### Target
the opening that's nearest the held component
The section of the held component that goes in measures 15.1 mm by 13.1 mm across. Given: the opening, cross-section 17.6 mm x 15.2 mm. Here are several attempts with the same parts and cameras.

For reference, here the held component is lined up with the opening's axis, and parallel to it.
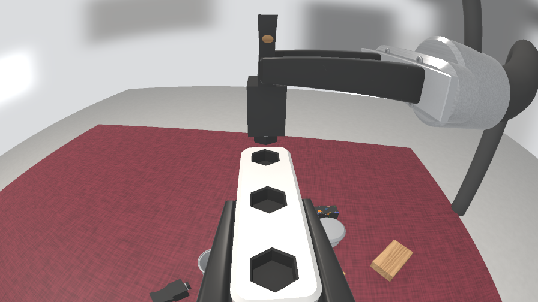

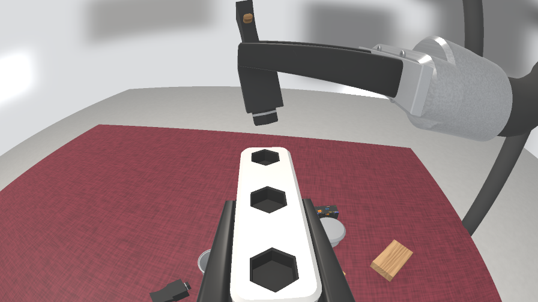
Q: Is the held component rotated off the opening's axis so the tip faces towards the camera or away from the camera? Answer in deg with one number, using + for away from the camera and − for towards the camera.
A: -16
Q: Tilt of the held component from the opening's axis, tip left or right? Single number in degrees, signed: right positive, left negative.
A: 12
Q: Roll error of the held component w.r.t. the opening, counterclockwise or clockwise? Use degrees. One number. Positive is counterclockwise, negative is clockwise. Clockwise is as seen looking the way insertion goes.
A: 6
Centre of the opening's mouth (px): [265, 156]
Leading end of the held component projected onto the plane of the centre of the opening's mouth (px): [265, 155]

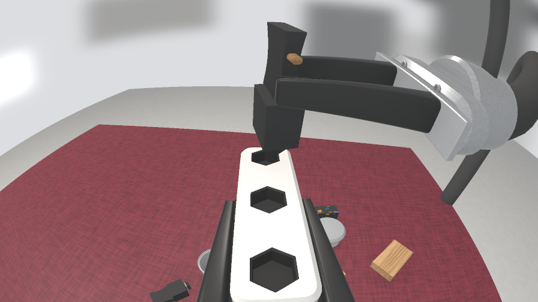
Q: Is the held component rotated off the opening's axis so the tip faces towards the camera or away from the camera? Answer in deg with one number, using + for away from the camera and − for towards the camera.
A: 9
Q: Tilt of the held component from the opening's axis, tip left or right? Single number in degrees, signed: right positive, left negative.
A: -3
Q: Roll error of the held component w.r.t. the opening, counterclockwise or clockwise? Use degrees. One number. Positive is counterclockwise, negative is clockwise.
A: 13
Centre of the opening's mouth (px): [265, 156]
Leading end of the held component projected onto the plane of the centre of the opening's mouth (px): [272, 158]
